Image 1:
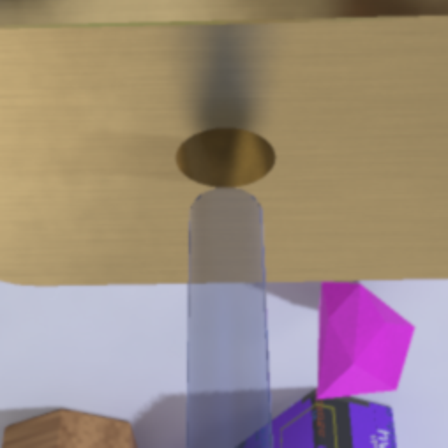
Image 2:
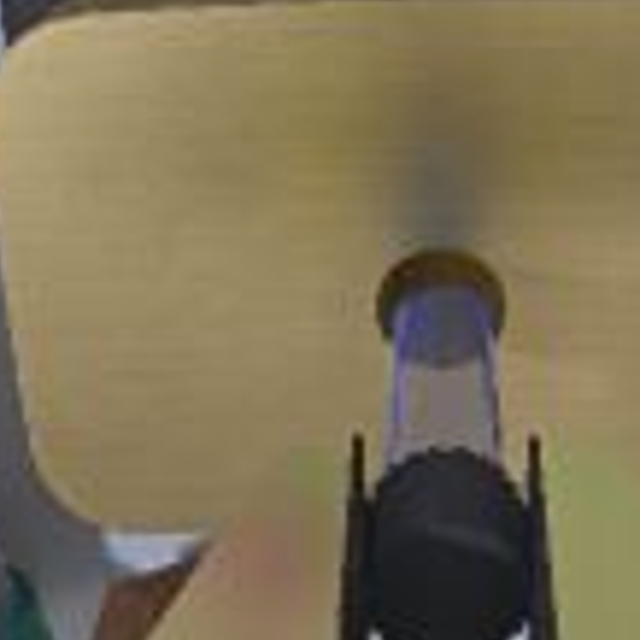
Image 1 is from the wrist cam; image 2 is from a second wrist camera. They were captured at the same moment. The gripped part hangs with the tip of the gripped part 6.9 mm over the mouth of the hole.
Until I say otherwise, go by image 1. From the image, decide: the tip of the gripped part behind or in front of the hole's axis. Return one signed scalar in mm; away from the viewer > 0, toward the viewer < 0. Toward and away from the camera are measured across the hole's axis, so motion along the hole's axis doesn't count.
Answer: 1.2
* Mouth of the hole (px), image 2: (440, 309)
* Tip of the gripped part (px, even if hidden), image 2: (442, 325)
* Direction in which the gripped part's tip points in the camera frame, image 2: [-0.03, -0.52, 0.85]
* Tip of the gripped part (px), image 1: (225, 206)
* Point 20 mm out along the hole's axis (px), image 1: (227, 291)
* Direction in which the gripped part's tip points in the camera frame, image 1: [-0.01, -0.72, 0.70]
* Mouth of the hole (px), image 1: (225, 158)
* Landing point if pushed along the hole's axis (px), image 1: (225, 164)
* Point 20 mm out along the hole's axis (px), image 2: (443, 395)
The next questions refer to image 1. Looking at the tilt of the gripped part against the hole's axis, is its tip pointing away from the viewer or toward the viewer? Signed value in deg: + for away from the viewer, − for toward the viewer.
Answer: 0
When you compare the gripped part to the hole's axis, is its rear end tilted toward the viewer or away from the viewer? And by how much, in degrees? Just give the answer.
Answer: 0°
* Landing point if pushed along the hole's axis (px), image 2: (441, 299)
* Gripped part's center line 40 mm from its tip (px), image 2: (446, 545)
